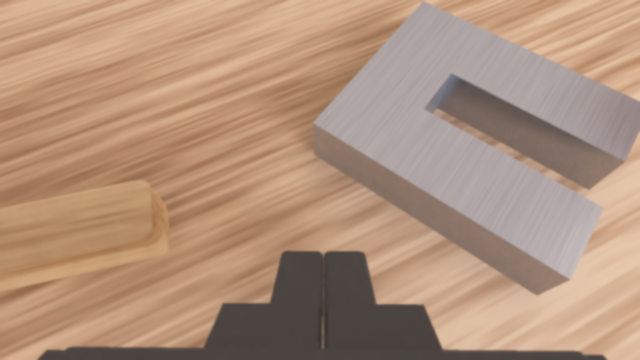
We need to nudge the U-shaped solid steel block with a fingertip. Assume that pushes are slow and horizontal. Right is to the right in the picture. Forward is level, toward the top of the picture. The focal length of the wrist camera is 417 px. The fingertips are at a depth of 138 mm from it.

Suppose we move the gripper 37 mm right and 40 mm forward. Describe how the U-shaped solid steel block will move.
It slides along with almost no turn.
